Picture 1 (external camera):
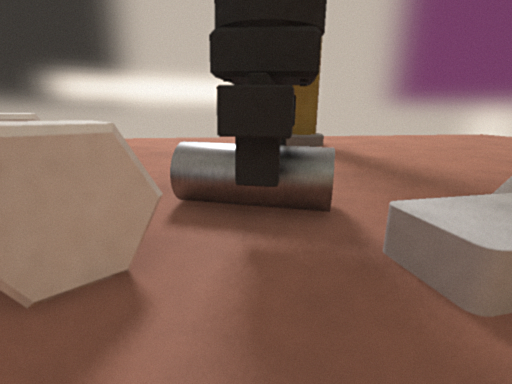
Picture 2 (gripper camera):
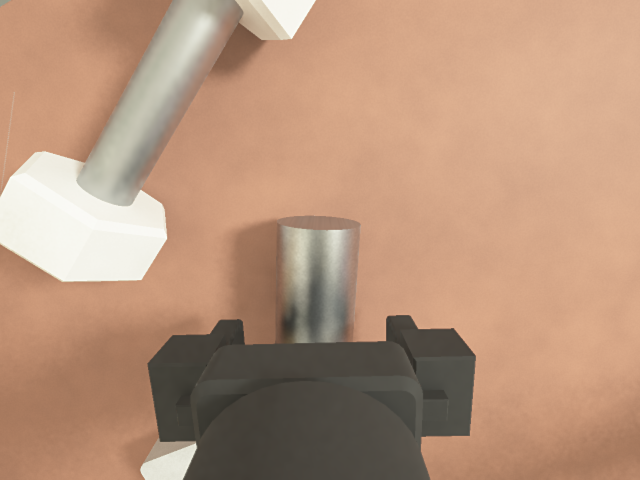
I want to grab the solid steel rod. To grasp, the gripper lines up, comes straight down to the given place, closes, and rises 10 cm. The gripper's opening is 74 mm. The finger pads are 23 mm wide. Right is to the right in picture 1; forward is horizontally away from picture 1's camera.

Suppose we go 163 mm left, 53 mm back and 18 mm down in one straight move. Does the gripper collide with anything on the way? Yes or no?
Yes
